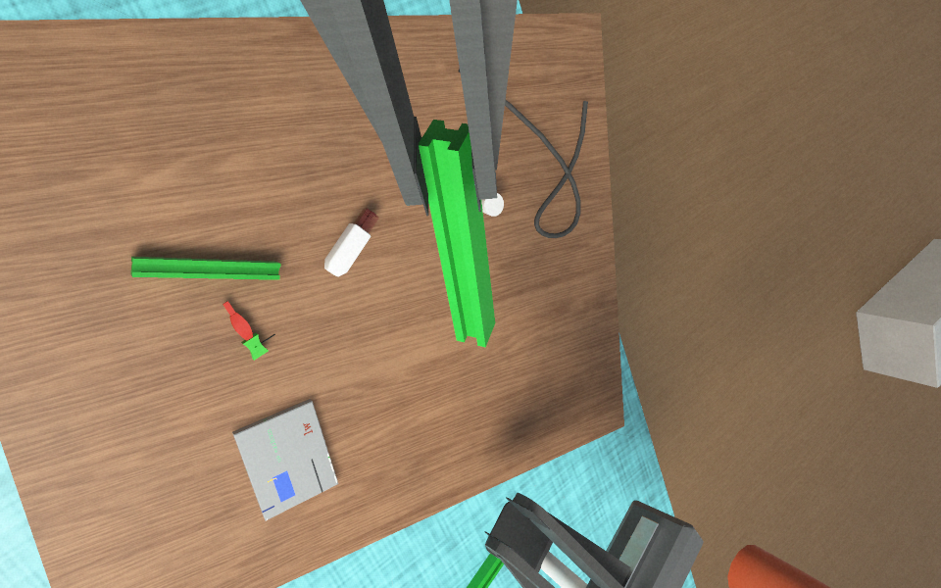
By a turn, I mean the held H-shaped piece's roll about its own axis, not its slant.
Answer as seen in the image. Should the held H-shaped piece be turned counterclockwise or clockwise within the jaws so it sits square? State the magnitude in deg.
20° counterclockwise
